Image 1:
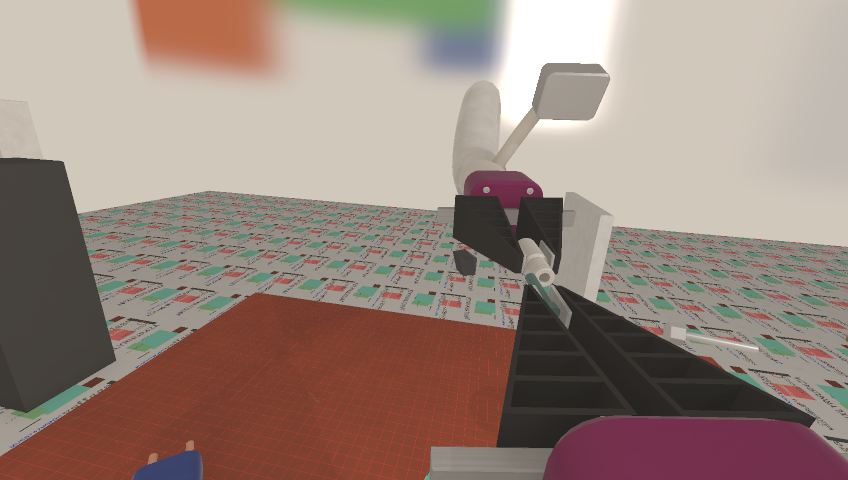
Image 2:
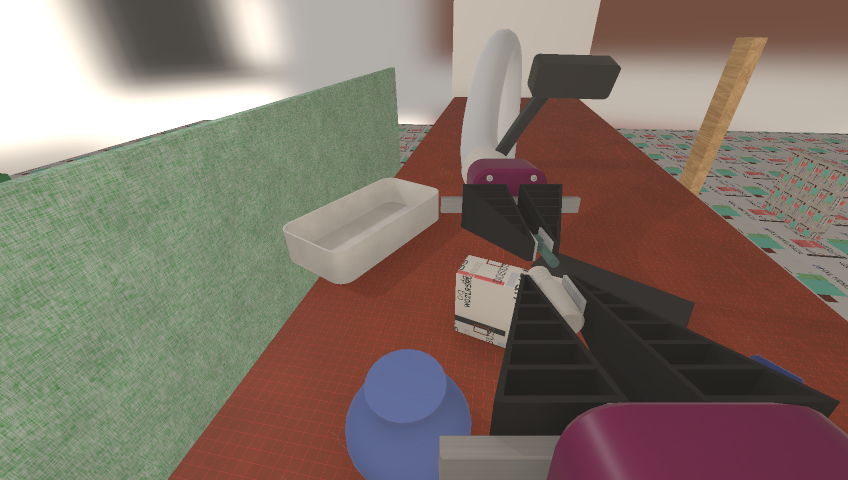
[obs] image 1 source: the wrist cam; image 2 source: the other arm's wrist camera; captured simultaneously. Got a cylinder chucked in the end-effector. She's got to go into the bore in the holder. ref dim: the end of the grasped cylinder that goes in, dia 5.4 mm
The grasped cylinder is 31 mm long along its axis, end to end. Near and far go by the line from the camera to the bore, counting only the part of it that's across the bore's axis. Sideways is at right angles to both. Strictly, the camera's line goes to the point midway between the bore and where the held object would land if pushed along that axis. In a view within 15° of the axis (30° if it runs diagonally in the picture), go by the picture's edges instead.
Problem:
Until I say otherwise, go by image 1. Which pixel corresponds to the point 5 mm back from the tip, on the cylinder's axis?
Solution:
(533, 282)

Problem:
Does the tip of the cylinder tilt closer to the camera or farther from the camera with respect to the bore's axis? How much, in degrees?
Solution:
closer, 2 deg

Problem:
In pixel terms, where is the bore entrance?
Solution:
(544, 278)

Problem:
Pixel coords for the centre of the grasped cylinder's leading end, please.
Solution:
(530, 277)

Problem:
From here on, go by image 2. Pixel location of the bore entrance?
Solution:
(537, 275)

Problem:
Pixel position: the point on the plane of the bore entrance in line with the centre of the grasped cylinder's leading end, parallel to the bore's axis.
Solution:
(558, 268)

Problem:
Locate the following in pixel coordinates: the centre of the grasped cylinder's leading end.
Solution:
(554, 263)

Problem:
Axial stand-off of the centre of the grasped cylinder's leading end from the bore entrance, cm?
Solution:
0.6 cm

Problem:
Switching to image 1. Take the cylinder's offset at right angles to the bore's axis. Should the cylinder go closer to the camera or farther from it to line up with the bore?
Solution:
Farther

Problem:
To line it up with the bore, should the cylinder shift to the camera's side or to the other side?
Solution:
the other side

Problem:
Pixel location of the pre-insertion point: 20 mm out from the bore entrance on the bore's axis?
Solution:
(558, 299)

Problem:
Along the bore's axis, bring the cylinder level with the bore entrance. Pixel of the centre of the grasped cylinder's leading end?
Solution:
(527, 271)

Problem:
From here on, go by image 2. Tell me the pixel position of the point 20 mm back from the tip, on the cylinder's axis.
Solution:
(541, 247)
